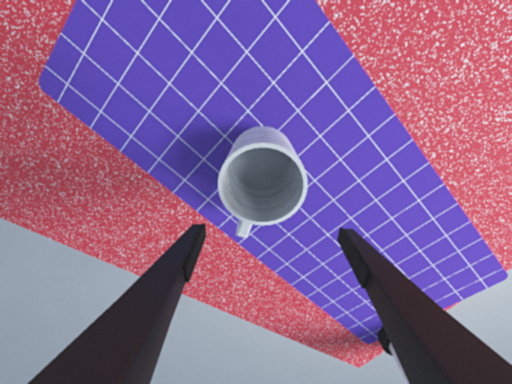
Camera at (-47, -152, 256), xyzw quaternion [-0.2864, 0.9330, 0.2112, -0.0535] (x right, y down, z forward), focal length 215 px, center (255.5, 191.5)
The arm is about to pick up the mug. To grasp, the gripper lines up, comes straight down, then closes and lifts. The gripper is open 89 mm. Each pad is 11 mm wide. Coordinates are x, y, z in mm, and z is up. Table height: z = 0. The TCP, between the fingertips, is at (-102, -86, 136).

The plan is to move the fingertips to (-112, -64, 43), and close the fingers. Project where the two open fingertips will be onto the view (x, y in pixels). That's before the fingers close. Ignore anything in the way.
(224, 198) and (304, 200)

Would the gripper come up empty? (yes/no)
no

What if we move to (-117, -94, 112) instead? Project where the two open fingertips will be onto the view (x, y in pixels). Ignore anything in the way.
(235, 213) and (350, 216)

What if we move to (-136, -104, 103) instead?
(263, 210) and (372, 213)
